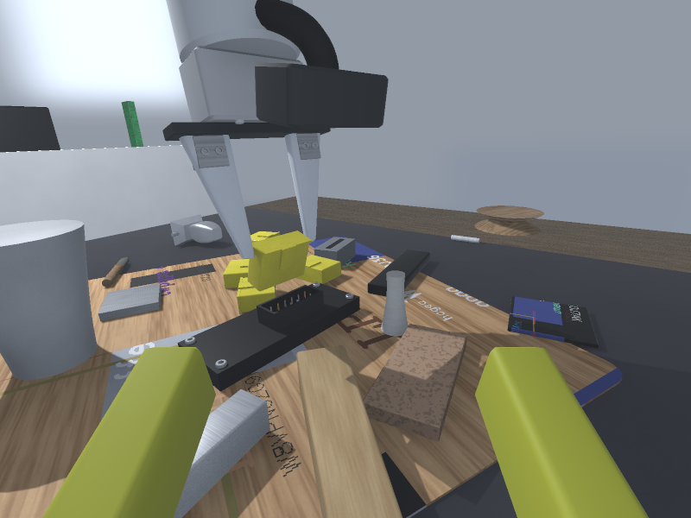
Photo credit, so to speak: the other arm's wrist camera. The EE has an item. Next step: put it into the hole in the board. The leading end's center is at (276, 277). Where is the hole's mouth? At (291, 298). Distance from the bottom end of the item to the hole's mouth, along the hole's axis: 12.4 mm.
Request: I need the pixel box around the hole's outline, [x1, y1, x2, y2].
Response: [260, 285, 319, 312]

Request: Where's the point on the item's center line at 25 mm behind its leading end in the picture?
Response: (280, 246)

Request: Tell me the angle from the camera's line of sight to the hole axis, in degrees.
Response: 65°

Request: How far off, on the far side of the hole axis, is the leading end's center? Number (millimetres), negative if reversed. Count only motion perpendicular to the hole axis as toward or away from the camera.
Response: 9.5

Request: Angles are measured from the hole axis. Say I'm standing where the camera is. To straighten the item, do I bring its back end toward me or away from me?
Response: Away

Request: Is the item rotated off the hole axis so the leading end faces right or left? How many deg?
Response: Left, 11°

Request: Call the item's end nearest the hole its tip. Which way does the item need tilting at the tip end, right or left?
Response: Right

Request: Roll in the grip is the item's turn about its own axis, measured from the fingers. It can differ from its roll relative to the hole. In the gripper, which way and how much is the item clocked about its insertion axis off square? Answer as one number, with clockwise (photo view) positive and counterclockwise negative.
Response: -4°

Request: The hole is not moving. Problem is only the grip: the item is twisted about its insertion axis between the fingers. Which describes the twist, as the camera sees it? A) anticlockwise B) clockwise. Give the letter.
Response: A

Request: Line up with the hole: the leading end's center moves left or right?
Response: Right

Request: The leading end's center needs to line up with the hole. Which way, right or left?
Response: Right
